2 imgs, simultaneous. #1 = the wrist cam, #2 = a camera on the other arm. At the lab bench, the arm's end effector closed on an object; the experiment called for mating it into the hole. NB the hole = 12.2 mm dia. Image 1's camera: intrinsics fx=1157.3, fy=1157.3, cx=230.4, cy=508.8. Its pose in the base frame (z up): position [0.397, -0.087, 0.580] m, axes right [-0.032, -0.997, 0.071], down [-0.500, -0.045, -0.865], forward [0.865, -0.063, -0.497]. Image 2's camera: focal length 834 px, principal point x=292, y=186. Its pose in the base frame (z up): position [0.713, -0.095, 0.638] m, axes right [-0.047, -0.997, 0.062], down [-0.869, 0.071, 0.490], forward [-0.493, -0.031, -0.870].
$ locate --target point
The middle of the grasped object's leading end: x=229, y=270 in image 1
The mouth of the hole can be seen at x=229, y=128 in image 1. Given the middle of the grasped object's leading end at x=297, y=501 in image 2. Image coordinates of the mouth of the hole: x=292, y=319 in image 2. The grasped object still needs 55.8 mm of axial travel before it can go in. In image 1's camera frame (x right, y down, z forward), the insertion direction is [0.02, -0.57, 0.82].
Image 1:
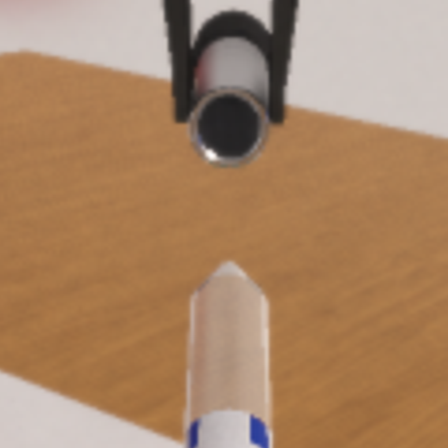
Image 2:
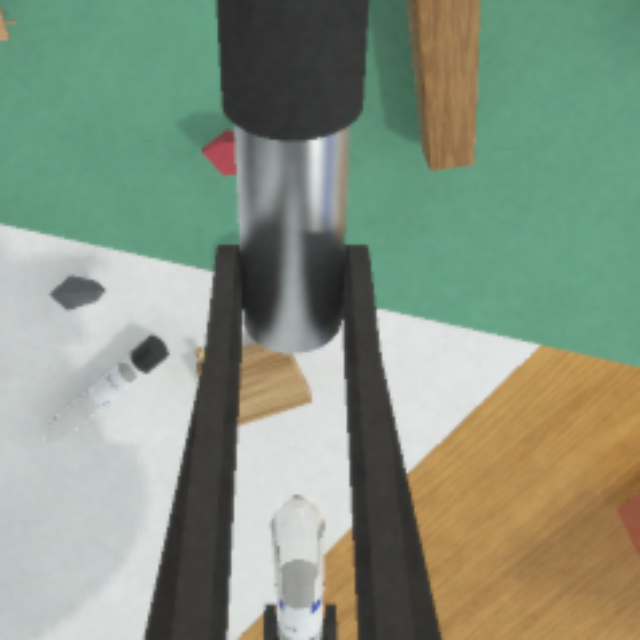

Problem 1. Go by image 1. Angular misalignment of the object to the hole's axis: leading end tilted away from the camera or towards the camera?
towards

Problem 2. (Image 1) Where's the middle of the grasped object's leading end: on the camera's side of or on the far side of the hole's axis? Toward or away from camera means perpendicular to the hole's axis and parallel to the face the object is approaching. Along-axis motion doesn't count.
far side

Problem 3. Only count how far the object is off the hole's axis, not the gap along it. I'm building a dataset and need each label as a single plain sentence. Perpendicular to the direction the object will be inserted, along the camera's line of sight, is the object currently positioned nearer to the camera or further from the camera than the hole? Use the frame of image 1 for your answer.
It is positioned further from the camera.

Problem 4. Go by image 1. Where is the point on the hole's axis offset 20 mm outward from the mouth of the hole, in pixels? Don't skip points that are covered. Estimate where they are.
x=227, y=162

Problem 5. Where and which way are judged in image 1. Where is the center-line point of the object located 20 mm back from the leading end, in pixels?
x=228, y=345

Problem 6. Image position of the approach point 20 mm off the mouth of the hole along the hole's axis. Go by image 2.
x=292, y=403

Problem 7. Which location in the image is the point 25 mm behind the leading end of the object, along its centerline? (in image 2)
x=298, y=553

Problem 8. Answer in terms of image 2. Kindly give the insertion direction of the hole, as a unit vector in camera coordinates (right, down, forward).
[0.00, -0.82, -0.57]

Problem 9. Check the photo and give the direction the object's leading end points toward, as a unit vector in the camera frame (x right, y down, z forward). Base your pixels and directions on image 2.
[-0.01, -0.73, -0.69]

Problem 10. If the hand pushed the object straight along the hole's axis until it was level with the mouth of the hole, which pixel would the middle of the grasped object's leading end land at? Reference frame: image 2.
x=298, y=297

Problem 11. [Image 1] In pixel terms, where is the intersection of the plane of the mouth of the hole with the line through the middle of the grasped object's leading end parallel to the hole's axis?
x=233, y=155

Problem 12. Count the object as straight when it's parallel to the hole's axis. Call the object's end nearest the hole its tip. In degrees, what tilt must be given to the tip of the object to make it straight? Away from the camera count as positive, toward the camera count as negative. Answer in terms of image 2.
+8.8°
